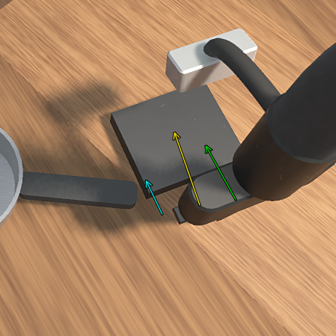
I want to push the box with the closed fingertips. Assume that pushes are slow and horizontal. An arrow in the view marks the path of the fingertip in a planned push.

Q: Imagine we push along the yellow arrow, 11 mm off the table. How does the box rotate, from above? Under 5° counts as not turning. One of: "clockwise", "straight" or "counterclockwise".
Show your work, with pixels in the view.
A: The push goes from [199, 205] to [174, 132].
In the view, it goes mostly up.
The center of mass is at [176, 138].
The push's line passes through the center of mass.
Pushing up, through the center of mass, slides it with almost no turn.
Answer: straight
